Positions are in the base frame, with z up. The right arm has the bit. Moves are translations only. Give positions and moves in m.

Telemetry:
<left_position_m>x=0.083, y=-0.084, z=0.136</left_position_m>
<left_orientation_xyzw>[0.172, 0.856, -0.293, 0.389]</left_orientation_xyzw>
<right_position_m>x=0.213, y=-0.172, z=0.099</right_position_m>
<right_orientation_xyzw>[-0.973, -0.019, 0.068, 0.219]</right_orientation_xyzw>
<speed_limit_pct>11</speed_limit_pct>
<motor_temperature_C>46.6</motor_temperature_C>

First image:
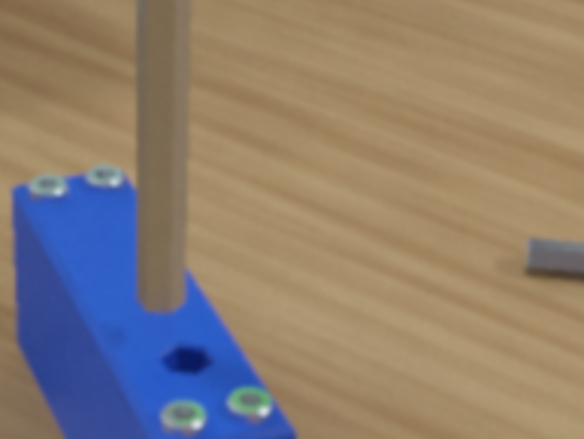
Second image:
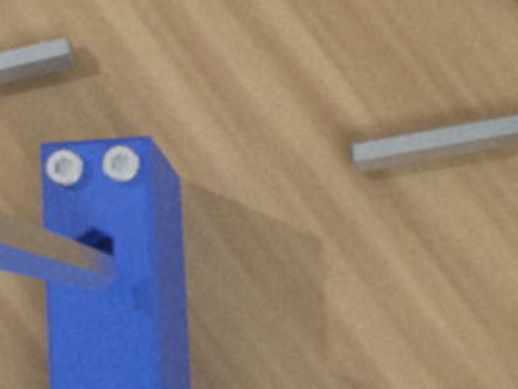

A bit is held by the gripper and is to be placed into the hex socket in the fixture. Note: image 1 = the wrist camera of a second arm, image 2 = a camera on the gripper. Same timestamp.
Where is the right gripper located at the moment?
x=0.213, y=-0.172, z=0.099

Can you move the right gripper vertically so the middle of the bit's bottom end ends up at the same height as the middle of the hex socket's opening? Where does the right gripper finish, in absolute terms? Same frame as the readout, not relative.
x=0.213, y=-0.172, z=0.092
